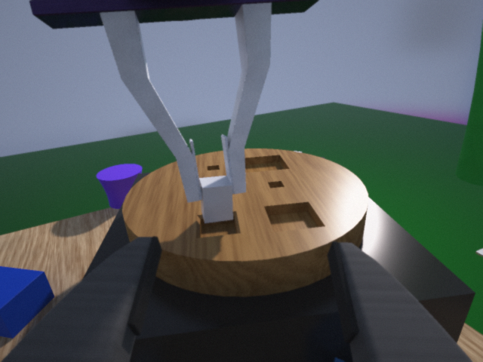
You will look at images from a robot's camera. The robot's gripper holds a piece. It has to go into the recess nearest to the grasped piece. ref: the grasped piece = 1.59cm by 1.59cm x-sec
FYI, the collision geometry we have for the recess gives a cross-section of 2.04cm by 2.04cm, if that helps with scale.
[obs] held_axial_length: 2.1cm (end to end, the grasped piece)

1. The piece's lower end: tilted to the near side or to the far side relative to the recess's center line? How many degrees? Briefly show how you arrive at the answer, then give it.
Lower end at (216, 215)
20 mm back along its center line: (215, 182)
If it were straight, that would be at (213, 183)
The difference has a component of 1.0 px to the far side
At about 0.75 px/mm, that's 1.0 / 0.75 = 1.3 mm
Its top leans asin(1.3 / 20) = 4° that way, so its lower end points to the near side
=> 4° to the near side
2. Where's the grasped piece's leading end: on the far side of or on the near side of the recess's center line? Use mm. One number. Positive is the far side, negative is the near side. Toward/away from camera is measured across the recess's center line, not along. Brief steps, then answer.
Lower end at (216, 215), recess at (217, 223)
Gap along the axis ≈ 3.4 mm
Pushed straight in, it lands at (217, 220)
Its miss has a component of 3.4 px to the far side
Scale that way ≈ 0.93 px/mm
Offset = 3.4 / 0.93 = 3.7 mm
=> 3.7
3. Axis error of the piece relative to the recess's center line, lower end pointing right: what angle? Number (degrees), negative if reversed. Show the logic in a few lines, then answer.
Lower end at (216, 215)
20 mm back along its center line: (215, 182)
If it were straight, that would be at (213, 183)
The difference has a component of 1.5 px right
At about 1.83 px/mm, that's 1.5 / 1.83 = 0.8 mm
Its top leans asin(0.8 / 20) = 2° that way, so its lower end points left
=> -2
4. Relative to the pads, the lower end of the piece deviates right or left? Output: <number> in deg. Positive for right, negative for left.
-4
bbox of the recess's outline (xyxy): [199, 212, 237, 235]
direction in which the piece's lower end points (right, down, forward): [0.02, 0.94, 0.35]
